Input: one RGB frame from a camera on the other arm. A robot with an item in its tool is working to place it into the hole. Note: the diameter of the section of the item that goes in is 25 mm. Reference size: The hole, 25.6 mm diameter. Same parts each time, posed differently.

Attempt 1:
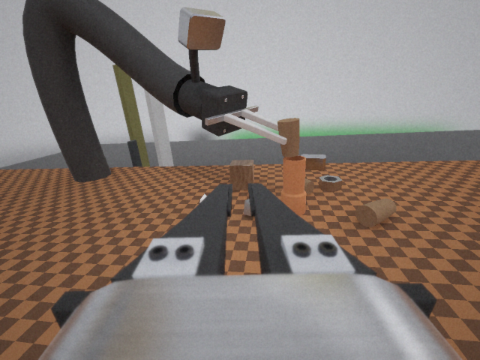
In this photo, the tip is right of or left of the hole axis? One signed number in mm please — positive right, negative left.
-5

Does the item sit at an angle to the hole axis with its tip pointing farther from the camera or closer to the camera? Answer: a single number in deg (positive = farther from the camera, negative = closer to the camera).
4

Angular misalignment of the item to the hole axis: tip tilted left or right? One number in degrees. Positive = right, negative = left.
4

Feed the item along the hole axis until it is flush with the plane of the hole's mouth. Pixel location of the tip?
(290, 158)

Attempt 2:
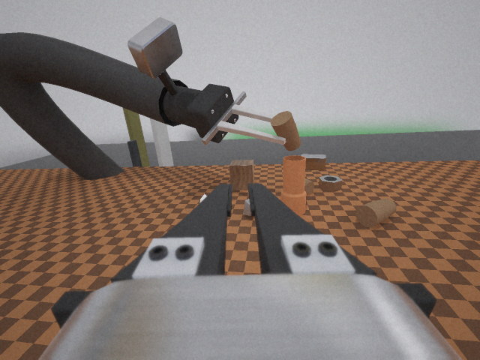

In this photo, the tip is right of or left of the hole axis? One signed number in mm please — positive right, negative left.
-2

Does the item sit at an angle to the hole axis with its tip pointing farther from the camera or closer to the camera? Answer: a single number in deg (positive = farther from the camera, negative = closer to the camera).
28

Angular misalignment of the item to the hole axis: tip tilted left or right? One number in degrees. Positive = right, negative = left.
20

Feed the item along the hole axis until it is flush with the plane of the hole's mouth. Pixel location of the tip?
(293, 156)

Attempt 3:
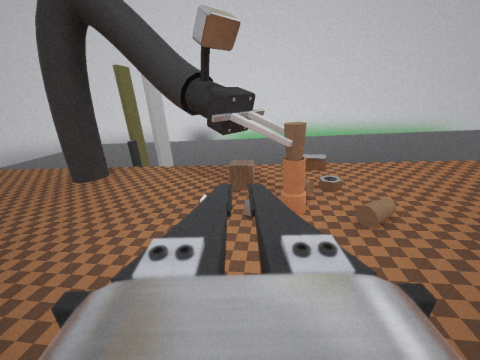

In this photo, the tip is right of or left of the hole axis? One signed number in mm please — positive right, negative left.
0

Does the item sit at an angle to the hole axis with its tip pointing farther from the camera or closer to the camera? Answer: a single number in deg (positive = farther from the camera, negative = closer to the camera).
0

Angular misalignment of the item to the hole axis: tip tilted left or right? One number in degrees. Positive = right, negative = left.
0

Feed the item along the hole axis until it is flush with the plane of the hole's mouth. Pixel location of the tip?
(294, 158)

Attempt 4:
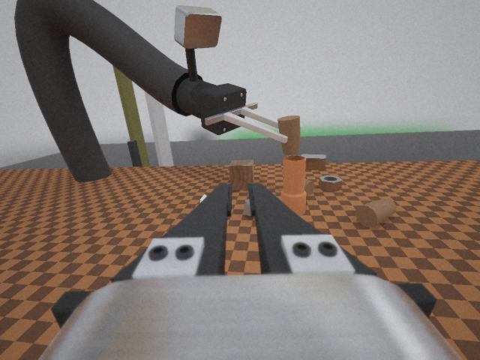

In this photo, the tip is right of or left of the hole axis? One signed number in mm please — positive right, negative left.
-4

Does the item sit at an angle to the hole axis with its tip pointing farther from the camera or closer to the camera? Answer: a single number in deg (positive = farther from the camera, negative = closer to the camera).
6

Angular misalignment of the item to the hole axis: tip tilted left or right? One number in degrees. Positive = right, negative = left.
6

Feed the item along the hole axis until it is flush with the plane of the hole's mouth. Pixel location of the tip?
(291, 157)

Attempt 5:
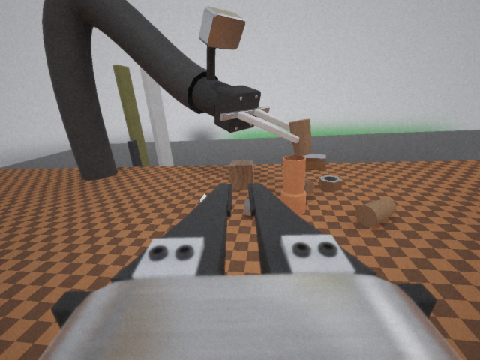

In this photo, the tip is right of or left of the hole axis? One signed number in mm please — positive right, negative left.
11

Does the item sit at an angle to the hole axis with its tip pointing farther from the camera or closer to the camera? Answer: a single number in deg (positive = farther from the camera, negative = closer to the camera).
-3

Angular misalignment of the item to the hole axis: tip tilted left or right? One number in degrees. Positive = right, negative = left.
8

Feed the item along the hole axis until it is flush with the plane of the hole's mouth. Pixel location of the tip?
(302, 155)

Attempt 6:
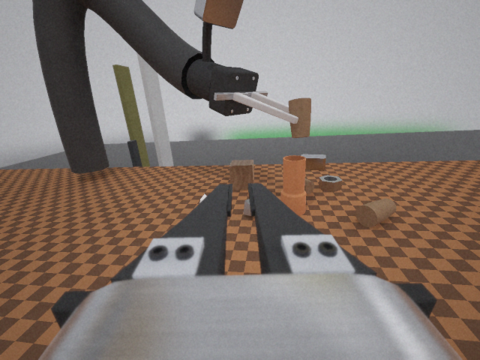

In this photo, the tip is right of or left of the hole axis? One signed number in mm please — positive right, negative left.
7

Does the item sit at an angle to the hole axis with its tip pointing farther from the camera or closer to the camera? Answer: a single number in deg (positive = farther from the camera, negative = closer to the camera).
-11

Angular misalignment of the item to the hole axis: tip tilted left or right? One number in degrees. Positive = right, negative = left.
3

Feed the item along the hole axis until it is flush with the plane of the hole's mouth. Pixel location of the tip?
(299, 158)
